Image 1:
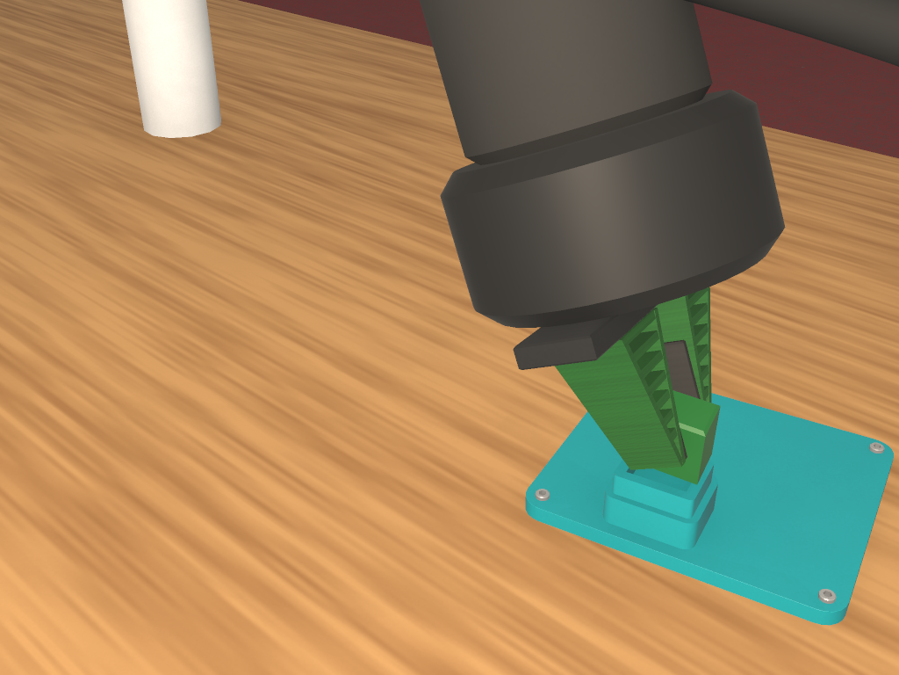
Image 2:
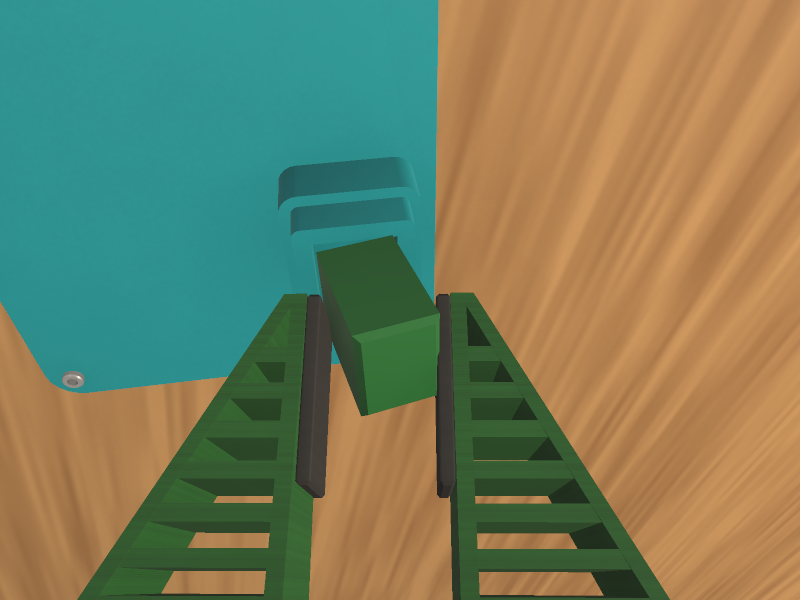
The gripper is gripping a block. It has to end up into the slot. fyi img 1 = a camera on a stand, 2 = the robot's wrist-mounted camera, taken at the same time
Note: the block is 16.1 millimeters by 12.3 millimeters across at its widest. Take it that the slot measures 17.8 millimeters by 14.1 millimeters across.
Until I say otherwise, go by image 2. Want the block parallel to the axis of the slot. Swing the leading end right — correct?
yes
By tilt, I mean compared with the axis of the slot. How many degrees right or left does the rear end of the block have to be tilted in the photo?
12° left.
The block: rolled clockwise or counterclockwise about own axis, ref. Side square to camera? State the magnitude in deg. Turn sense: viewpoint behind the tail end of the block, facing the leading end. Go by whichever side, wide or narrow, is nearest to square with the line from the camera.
clockwise, 16°
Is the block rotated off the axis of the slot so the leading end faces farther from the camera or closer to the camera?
farther
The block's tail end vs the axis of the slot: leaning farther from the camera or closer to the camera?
closer
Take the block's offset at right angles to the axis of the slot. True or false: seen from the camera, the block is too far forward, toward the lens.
True
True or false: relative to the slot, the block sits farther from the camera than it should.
False
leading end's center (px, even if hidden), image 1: [676, 461]
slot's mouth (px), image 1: [664, 468]
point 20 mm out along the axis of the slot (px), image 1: [671, 411]
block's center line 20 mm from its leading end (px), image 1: [683, 413]
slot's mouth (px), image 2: [358, 281]
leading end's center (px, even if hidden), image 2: [357, 280]
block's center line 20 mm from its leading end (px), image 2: [396, 362]
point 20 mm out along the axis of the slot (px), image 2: [369, 369]
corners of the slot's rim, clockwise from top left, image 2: [310, 244], [397, 236], [400, 314], [322, 323]
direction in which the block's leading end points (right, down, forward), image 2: [-0.33, -0.60, 0.73]
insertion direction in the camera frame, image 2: [-0.13, -0.67, 0.73]
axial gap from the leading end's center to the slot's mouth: 3.5 mm
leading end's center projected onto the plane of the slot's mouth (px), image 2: [355, 267]
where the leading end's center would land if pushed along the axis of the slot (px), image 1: [675, 471]
